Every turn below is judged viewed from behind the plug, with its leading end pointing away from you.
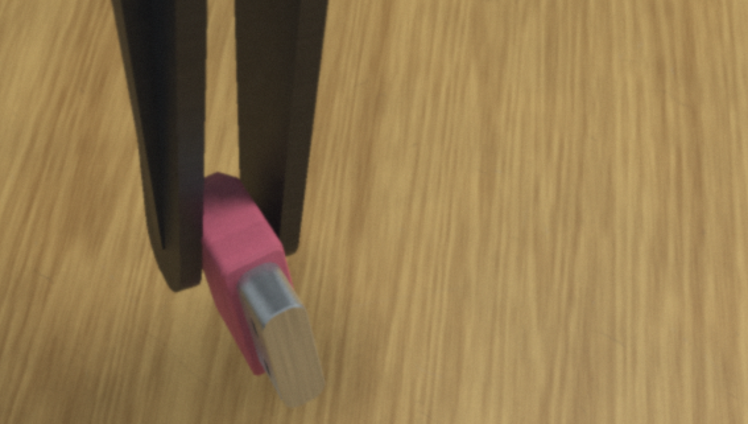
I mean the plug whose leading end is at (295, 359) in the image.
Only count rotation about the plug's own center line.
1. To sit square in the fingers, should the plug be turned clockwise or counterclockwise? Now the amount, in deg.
12° counterclockwise

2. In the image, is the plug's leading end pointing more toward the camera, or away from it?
toward

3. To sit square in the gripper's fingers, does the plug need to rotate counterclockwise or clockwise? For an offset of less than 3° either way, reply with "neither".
counterclockwise
